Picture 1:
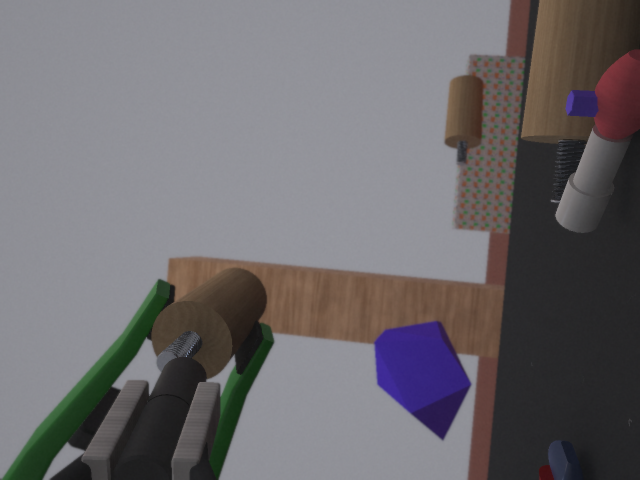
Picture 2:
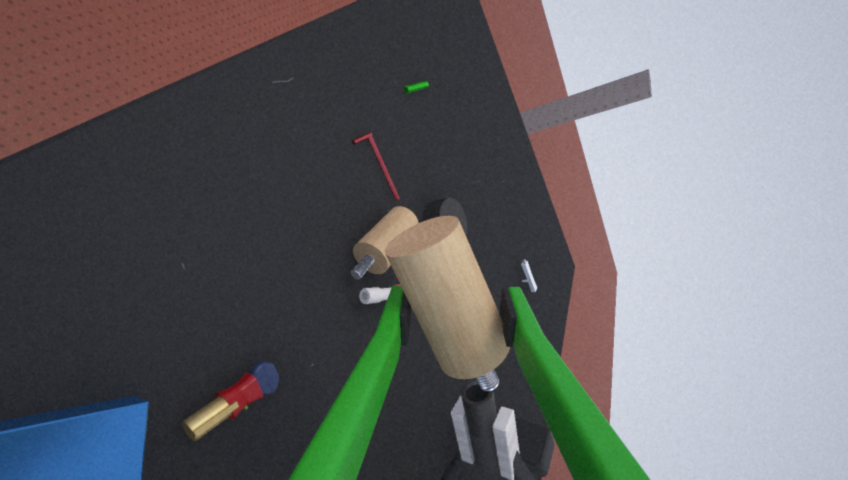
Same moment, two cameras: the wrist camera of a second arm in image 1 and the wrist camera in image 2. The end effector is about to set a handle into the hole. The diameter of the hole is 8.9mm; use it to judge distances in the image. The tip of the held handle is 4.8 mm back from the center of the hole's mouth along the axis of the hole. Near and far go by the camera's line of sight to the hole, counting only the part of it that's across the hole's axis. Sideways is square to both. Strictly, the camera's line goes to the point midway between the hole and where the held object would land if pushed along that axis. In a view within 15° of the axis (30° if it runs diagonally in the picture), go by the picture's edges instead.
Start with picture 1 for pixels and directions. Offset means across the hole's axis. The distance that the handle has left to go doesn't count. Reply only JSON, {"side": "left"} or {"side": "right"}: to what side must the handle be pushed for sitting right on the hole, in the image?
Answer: {"side": "right"}
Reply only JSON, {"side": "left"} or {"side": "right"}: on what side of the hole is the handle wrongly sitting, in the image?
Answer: {"side": "left"}
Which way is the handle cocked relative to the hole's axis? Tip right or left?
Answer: left
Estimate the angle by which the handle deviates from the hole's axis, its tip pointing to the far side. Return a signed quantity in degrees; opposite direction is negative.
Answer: -1
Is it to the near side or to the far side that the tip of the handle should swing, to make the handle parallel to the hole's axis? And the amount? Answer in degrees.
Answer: far side, 1°
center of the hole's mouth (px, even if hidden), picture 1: (184, 377)
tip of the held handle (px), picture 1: (168, 363)
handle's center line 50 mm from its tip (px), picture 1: (223, 311)
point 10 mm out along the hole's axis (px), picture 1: (191, 359)
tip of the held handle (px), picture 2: (489, 383)
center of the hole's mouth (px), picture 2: (476, 391)
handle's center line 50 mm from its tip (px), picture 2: (442, 280)
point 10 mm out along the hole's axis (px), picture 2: (473, 372)
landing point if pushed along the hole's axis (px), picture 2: (491, 392)
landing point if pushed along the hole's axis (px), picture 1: (164, 372)
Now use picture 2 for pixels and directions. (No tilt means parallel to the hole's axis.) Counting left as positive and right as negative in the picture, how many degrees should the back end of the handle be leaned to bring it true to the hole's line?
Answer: -12°
